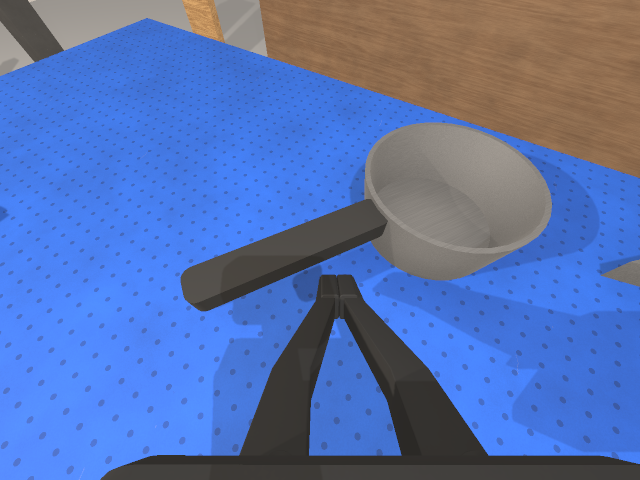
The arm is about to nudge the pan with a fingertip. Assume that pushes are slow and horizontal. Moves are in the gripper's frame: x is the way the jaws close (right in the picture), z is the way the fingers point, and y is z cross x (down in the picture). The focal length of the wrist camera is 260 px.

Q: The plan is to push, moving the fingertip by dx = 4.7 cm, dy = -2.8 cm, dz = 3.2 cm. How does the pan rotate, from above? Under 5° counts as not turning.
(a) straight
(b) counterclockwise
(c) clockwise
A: a

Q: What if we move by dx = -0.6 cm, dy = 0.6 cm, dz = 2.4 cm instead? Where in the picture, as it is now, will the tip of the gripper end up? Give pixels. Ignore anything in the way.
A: (325, 277)
